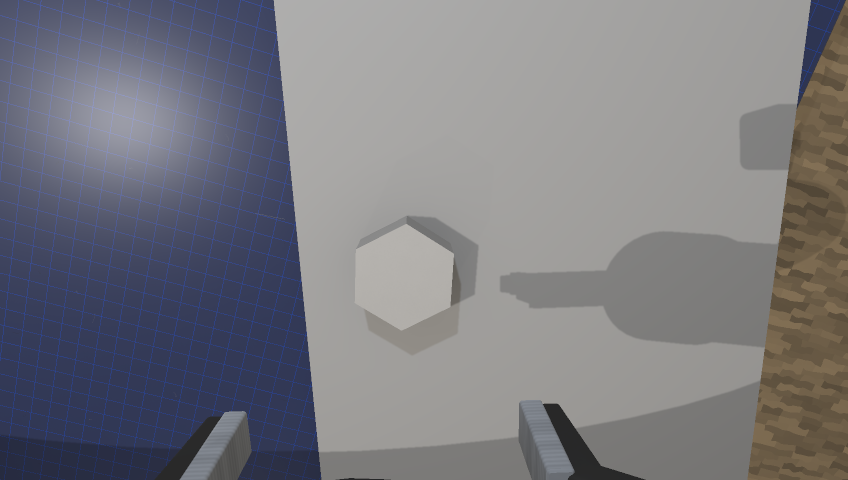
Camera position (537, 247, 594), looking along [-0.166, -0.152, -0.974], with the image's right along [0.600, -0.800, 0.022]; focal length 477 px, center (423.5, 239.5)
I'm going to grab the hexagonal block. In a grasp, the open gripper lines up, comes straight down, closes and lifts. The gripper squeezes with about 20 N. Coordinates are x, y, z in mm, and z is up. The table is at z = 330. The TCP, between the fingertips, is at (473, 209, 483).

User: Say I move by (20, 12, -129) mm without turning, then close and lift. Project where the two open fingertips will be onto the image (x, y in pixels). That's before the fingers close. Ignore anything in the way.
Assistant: (334, 235) and (471, 231)

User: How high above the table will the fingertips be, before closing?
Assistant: 24 mm

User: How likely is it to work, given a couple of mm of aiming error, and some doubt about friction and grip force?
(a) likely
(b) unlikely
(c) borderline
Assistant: c

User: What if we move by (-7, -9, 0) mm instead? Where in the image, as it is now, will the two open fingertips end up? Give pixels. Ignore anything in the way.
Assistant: (263, 467) and (527, 456)

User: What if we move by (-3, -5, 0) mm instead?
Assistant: (260, 451) and (526, 440)

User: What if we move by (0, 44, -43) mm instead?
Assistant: (181, 283) and (390, 276)

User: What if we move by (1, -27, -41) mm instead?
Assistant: (355, 397) and (554, 390)

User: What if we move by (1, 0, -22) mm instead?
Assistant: (275, 384) and (504, 375)

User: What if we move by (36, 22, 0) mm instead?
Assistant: (253, 277) and (543, 267)

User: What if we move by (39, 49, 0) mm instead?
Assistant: (157, 199) and (461, 189)

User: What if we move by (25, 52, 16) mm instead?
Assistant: (66, 257) and (414, 245)
